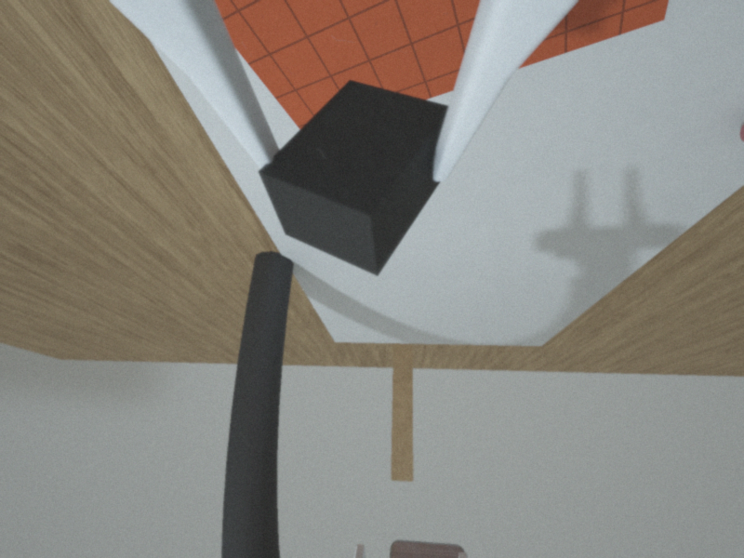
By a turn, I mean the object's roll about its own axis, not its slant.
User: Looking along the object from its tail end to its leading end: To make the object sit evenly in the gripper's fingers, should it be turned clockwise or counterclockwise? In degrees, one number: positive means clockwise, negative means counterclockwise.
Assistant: -30.4
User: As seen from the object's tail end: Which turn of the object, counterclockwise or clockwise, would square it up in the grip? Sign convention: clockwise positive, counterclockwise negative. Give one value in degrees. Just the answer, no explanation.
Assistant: -30.4
